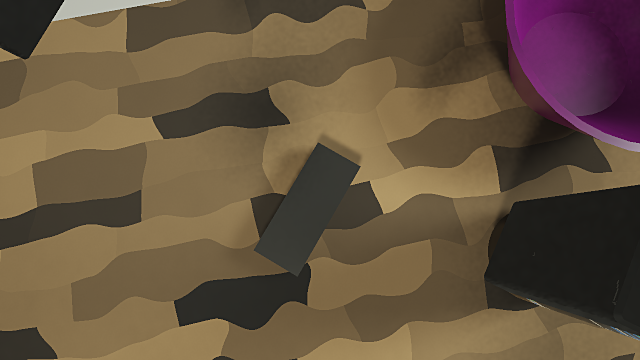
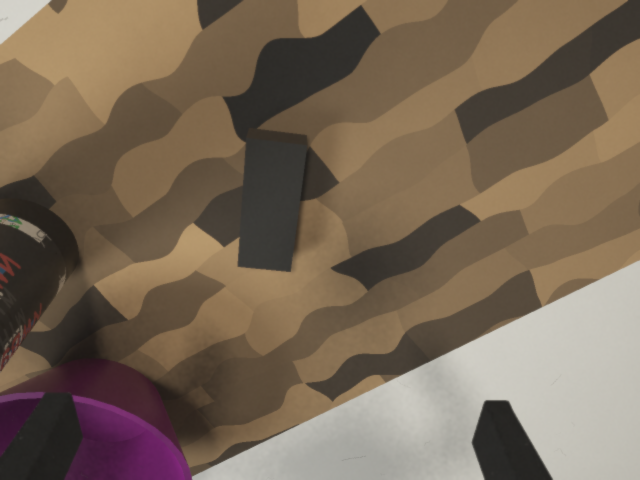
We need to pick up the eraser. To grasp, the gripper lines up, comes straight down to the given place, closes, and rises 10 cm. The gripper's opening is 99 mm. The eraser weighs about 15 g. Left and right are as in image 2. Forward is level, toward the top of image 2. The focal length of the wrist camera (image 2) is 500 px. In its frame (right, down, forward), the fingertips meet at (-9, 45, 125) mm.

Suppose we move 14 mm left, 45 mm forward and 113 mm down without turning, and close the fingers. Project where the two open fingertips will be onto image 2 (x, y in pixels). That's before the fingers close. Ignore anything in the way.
(126, 108) and (375, 120)

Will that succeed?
No.
